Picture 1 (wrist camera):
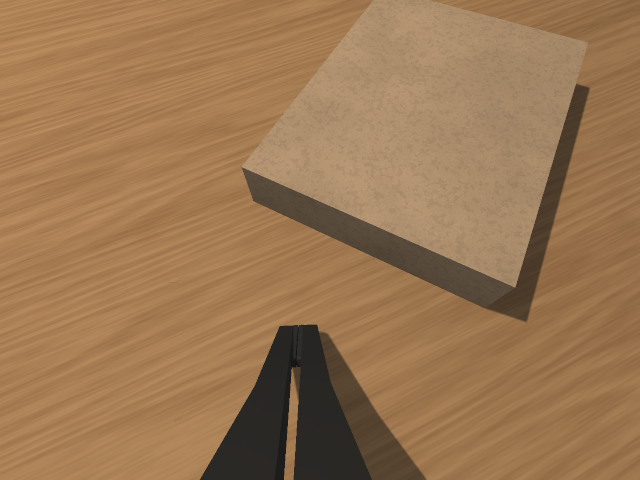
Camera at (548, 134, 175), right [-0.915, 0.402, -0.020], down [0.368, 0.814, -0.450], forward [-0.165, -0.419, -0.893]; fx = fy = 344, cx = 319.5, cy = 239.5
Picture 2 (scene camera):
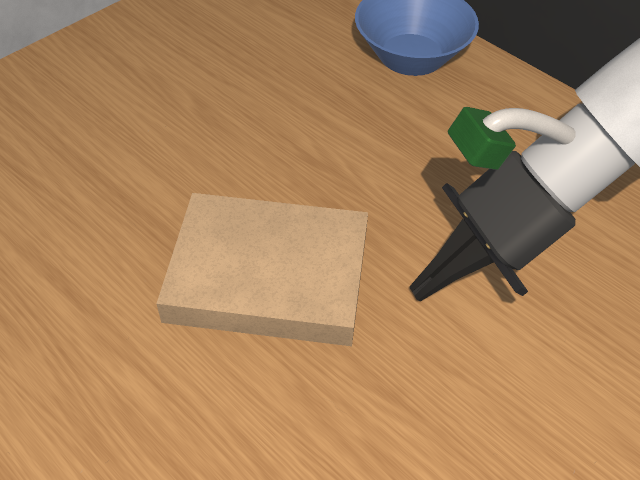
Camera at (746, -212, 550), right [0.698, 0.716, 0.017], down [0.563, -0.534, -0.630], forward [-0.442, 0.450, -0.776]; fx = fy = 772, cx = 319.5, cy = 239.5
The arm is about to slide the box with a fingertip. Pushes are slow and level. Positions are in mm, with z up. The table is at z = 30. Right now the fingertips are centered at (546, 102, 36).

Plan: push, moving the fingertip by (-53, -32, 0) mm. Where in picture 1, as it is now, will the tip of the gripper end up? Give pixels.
(377, 218)

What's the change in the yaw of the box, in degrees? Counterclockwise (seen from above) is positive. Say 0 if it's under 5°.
0
